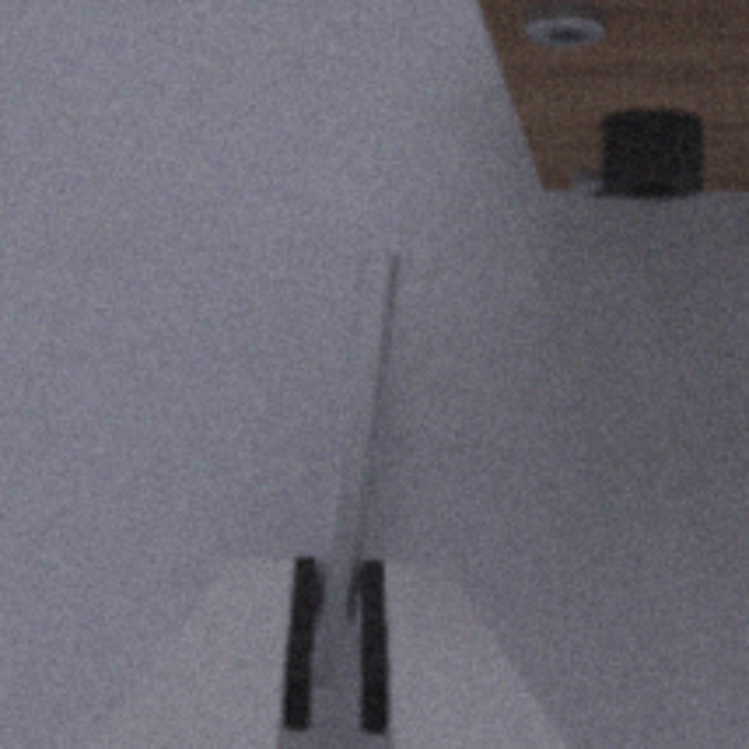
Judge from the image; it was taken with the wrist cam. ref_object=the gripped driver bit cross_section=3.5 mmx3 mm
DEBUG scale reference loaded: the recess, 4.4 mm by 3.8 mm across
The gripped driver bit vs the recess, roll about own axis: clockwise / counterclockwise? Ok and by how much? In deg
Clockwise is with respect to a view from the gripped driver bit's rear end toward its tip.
Can't tell exactly from this view: probably between 25 degrees clockwise and 14 degrees counterclockwise. I'd look again from closer, or from another side.
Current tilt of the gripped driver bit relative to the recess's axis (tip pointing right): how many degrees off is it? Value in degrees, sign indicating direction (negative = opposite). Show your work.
Tip at (380, 250)
30 mm back along its center line: (332, 625)
If it were straight, that would be at (364, 628)
The difference has a component of 32.5 px left
At about 12.8 px/mm, that's 32.5 / 12.8 = 2.5 mm
Its rear end leans asin(2.5 / 30) = 5° that way, so its tip points right
So: +5
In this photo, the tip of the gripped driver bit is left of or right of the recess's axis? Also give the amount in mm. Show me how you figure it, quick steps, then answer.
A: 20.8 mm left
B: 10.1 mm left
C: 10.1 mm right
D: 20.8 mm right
Tip at (380, 250), recess at (651, 188)
Gap along the axis ≈ 2.2 mm
Pushed straight in, it lands at (381, 224)
Its miss has a component of 268.1 px left
Scale that way ≈ 12.86 px/mm
Offset = 268.1 / 12.86 = 20.8 mm
So: A
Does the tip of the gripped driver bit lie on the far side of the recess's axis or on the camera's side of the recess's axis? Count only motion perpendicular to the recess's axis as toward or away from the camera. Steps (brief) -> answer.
Tip at (380, 250), recess at (651, 188)
Gap along the axis ≈ 2.2 mm
Pushed straight in, it lands at (381, 224)
Its miss has a component of 44.8 px away from the camera
Scale that way ≈ 3.02 px/mm
Offset = 44.8 / 3.02 = 14.8 mm
So: Far side
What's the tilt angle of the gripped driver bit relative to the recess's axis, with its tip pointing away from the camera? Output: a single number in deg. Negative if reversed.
-2
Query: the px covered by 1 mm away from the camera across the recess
3.4
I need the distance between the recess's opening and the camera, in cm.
15.9 cm
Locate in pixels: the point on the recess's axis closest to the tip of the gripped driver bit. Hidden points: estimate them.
(651, 218)
